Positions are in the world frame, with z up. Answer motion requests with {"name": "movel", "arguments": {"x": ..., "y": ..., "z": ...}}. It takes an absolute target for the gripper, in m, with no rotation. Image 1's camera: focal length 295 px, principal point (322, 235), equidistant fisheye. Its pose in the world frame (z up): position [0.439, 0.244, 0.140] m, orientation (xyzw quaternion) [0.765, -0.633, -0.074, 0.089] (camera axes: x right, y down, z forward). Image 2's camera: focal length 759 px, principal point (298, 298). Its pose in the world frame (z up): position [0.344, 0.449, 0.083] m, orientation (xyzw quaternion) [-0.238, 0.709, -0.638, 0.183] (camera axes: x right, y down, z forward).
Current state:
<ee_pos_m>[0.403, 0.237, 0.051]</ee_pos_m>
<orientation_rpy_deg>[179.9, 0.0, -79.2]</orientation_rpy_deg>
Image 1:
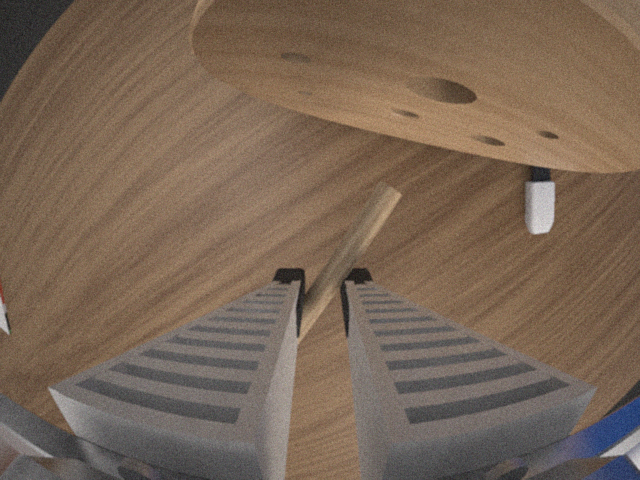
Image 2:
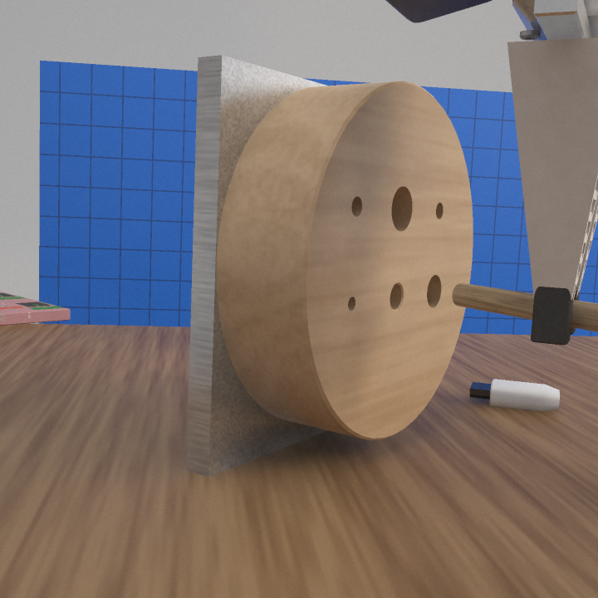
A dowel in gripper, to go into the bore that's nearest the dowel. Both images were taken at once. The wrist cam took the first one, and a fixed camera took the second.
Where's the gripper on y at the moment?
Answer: 0.237 m

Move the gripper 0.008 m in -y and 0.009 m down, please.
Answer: {"name": "movel", "arguments": {"x": 0.403, "y": 0.229, "z": 0.042}}
